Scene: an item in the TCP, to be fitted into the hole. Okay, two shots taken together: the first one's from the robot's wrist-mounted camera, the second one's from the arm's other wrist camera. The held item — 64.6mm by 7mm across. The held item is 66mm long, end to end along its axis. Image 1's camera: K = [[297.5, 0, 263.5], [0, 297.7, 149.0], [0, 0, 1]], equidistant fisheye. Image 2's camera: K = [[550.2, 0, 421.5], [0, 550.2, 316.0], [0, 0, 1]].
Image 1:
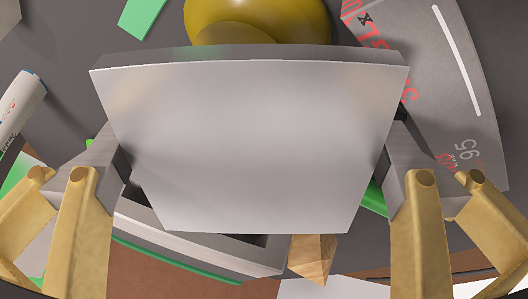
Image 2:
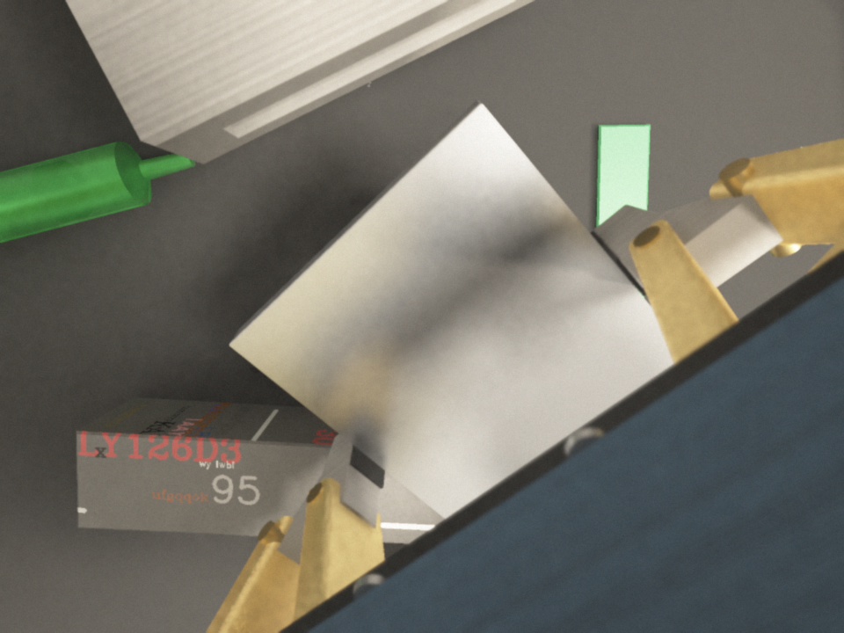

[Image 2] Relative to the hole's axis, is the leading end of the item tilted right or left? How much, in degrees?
left, 19 deg

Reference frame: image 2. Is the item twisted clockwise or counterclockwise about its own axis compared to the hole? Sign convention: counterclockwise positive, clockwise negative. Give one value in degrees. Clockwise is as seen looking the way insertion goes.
+12

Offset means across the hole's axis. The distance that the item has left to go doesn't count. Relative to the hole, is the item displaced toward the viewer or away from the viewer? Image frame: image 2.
Toward the viewer

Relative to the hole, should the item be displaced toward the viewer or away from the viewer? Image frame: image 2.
Away from the viewer

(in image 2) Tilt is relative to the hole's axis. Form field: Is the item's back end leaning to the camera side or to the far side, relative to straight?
The back end leans 13° to the far side.

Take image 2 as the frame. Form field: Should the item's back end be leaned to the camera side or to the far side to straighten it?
The back end should be leaned 13° to the camera side.
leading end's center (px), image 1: (255, 225)
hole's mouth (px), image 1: (195, 214)
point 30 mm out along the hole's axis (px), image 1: (198, 193)
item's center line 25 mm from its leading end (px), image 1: (251, 182)
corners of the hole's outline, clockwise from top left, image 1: (128, 178), (270, 230), (265, 248), (120, 196)
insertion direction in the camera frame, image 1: [-0.26, 0.44, 0.86]
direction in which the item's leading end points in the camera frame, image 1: [0.01, 0.69, 0.73]
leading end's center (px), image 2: (344, 230)
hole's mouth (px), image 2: (394, 52)
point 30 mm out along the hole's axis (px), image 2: (464, 205)
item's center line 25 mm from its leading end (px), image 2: (437, 319)
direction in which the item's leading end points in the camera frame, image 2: [-0.68, -0.66, -0.32]
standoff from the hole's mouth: 24.6 mm
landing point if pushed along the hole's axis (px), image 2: (282, 102)
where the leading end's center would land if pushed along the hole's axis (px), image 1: (241, 237)

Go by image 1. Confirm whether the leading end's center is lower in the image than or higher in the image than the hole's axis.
lower
